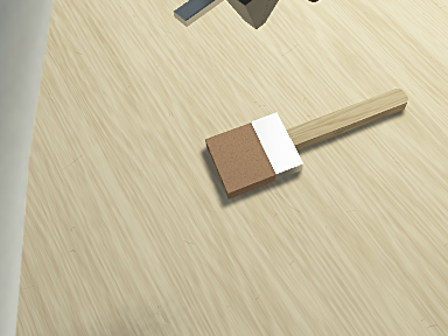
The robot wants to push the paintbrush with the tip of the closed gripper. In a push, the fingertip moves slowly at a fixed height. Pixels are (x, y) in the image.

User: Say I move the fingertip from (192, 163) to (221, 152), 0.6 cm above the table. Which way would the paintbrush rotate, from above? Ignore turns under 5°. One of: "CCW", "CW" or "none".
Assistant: none
